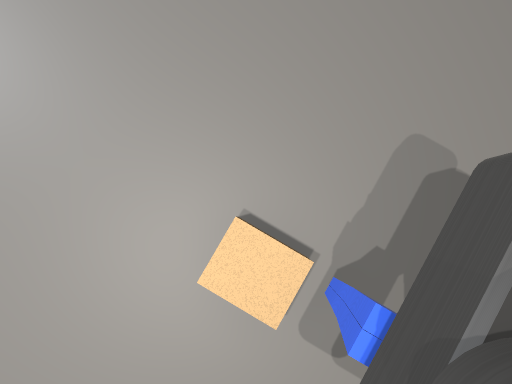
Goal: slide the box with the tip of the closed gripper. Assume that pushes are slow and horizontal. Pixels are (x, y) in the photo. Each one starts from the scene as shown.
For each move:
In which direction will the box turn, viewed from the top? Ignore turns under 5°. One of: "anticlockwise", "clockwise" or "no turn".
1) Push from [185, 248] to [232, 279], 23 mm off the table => anticlockwise
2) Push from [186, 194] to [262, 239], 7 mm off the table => clockwise
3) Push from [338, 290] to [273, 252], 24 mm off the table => anticlockwise
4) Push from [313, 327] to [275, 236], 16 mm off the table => anticlockwise
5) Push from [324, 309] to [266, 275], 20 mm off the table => no turn
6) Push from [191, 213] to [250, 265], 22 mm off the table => no turn
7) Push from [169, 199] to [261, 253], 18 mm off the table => clockwise
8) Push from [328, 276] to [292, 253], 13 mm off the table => anticlockwise
